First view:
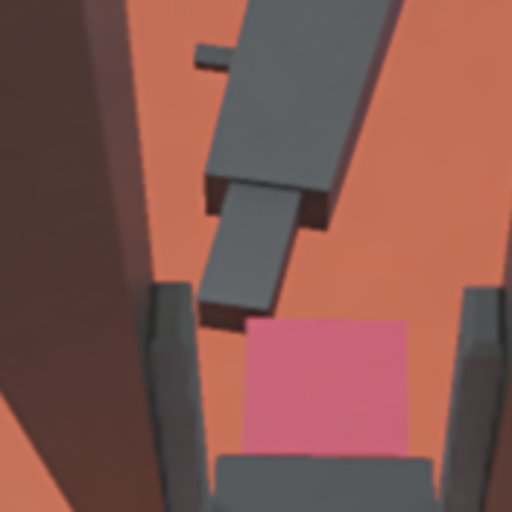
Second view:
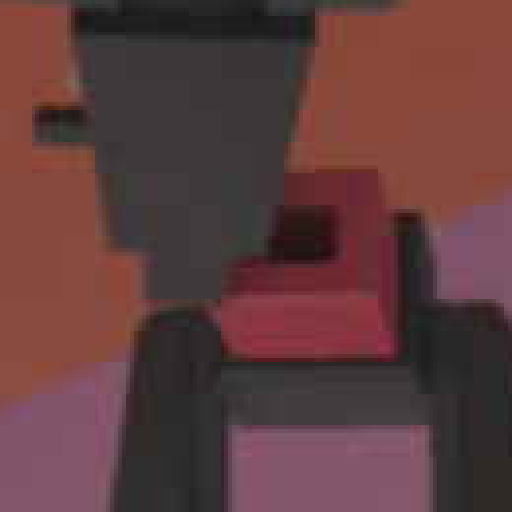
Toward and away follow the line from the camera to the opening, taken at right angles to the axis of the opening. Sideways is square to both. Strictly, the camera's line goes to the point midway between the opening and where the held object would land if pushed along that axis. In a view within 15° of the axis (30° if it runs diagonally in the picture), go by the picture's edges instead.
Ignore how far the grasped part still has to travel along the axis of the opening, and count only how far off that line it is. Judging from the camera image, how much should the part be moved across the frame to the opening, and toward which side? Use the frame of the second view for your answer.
7 mm toward the right

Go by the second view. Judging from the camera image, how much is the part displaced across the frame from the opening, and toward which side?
7 mm toward the left

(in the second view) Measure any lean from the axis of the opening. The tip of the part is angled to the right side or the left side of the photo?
It is angled to the left side.

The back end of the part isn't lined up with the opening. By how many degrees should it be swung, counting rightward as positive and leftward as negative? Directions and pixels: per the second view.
-9°
